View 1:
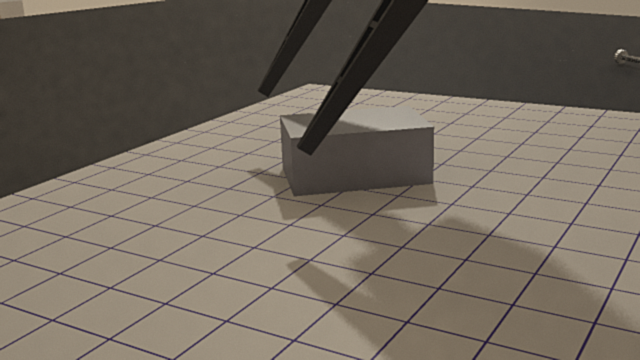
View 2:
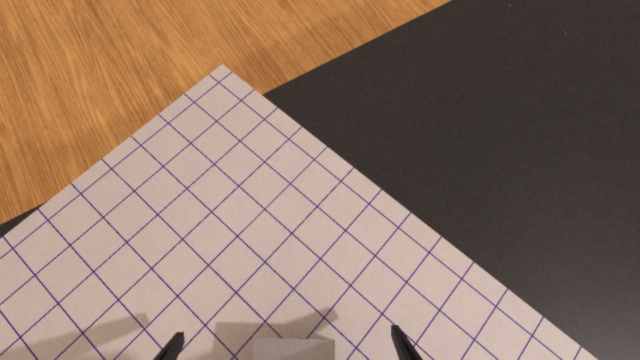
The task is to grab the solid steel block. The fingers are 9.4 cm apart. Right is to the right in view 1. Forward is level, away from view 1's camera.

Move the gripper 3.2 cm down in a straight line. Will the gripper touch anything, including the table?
Yes
